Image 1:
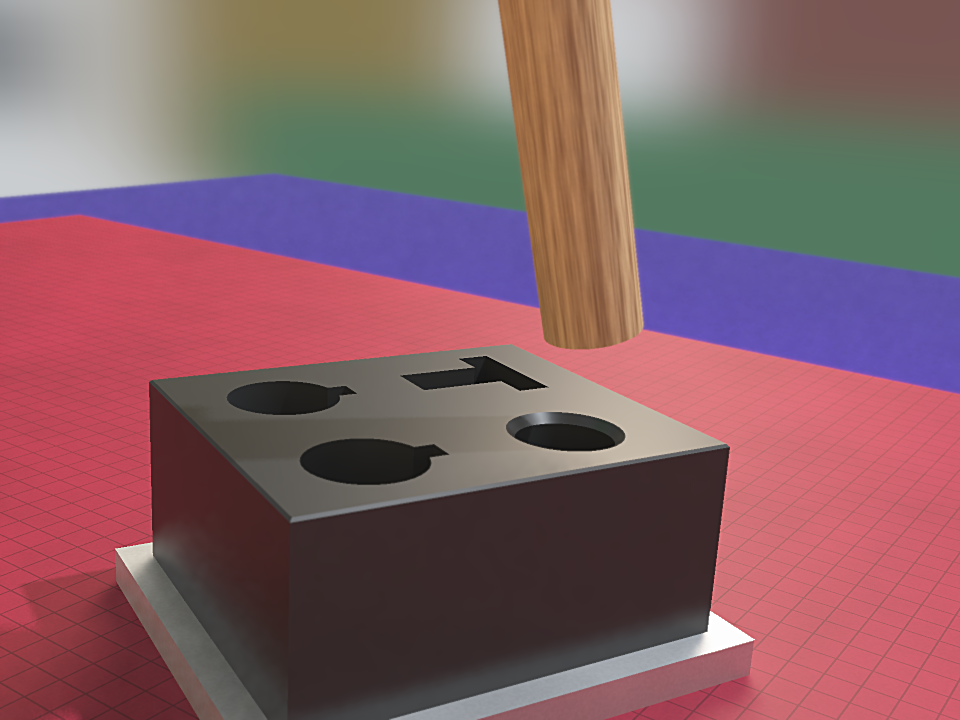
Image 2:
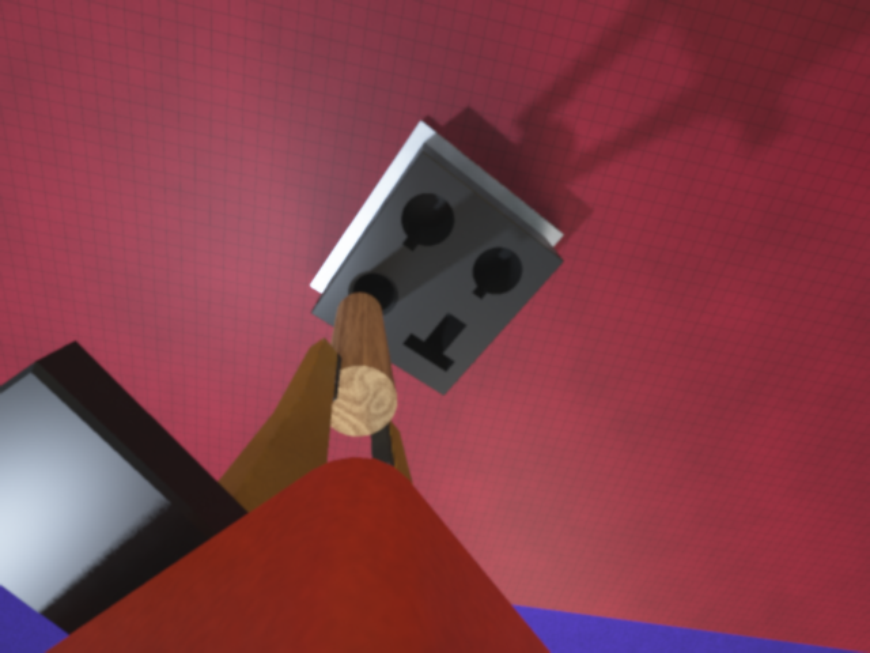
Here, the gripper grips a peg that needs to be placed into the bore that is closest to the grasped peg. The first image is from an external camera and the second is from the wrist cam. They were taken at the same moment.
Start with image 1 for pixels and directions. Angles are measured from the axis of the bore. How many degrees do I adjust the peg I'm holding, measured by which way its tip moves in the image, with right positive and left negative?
-10.9°

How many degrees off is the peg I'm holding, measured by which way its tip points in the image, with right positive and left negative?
10.9°

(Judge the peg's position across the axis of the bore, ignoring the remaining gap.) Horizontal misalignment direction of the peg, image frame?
right

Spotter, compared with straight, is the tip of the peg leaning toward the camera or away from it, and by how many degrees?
Away from the camera, 7.3°
